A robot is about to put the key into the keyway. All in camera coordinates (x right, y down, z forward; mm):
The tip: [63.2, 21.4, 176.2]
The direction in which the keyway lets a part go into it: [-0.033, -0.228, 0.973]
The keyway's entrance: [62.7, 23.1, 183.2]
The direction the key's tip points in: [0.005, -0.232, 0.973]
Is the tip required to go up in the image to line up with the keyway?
No

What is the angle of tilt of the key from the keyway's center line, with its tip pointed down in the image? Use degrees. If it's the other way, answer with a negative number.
0

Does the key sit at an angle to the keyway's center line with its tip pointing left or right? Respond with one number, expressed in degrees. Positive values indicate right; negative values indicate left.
2

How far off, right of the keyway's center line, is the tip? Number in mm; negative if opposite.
0.2
